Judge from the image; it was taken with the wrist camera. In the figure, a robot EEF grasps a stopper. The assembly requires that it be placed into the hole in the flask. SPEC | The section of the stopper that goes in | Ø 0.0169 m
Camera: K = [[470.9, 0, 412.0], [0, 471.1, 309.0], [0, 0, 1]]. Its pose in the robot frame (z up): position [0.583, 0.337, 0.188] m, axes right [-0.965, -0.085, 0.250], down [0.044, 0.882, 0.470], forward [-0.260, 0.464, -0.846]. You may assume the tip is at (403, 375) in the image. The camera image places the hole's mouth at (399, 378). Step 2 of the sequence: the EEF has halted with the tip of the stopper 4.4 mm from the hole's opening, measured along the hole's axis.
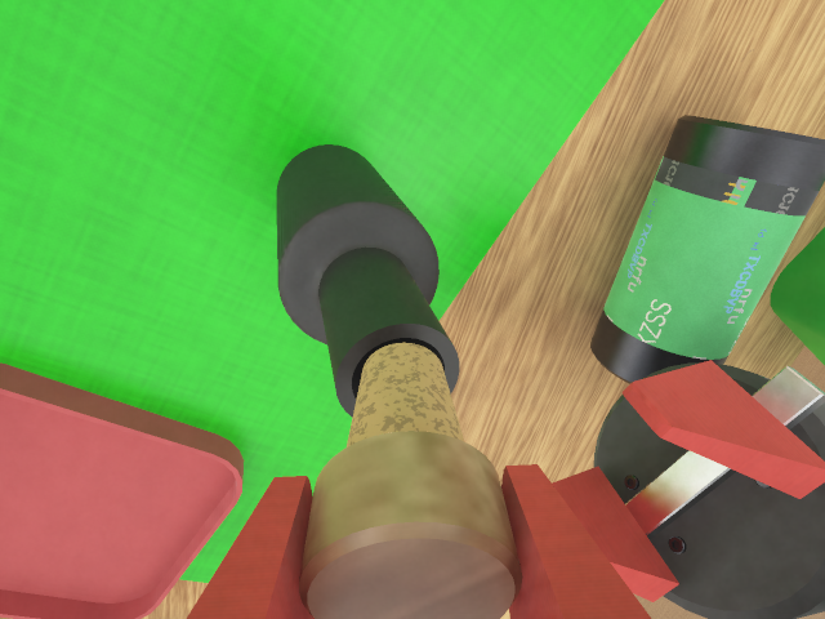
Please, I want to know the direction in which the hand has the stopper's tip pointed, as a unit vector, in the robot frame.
[-0.20, -0.06, -0.98]

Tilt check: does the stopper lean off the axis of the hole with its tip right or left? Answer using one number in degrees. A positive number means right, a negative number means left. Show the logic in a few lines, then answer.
Tip at (403, 375)
30 mm back along its center line: (409, 541)
If it were straight, that would be at (462, 526)
The difference has a component of 54.8 px left
At about 8.62 px/mm, that's 54.8 / 8.62 = 6.4 mm
Its back end leans asin(6.4 / 30) = 12° that way, so its tip points right
Answer: +12

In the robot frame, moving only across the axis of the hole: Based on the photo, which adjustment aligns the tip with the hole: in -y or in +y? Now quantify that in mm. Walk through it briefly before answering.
Move right ≈ -0.8 mm, along [-0.93, -0.36, 0.00]
Move away from the camera ≈ 3.9 mm, along [-0.36, 0.93, 0.00]
y: -0.8 × -0.36 + 3.9 × 0.93 = 3.9 mm
Answer: 3.9 mm +y

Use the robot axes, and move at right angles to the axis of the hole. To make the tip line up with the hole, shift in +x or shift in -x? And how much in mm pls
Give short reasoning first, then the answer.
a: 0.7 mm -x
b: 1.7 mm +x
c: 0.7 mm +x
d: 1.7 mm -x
Move right ≈ -0.8 mm, along [-0.93, -0.36, 0.00]
Move away from the camera ≈ 3.9 mm, along [-0.36, 0.93, 0.00]
x: -0.8 × -0.93 + 3.9 × -0.36 = -0.7 mm
Answer: a

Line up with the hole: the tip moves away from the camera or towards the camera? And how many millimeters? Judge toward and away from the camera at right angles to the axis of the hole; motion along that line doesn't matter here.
3.9 mm away

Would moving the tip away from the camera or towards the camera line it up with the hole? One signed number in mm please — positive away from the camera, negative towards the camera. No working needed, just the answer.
+3.9

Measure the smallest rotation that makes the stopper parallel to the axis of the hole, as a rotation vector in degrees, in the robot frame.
[4, -12, 0]
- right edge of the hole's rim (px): (443, 361)
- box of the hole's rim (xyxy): [351, 338, 444, 416]
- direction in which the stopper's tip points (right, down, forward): [-0.04, -0.52, 0.85]
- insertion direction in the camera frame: [-0.25, -0.47, 0.85]
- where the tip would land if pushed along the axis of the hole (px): (397, 361)
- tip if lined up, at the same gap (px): (405, 393)
